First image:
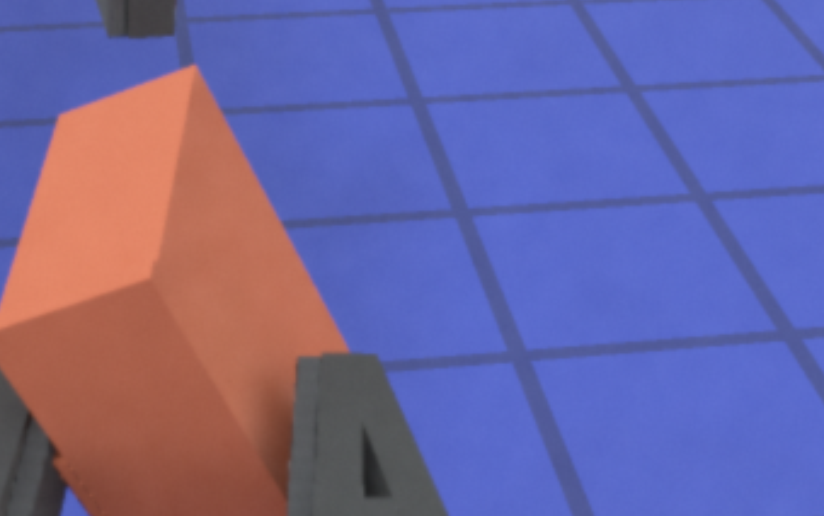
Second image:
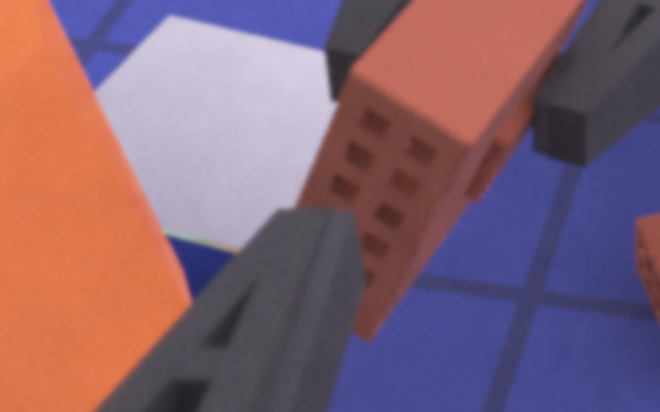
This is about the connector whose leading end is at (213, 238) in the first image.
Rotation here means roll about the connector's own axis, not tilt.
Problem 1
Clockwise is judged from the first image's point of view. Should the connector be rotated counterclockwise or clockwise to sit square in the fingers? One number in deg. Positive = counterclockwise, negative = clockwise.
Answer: -22
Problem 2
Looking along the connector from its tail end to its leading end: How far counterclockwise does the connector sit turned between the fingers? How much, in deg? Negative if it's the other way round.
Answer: 22
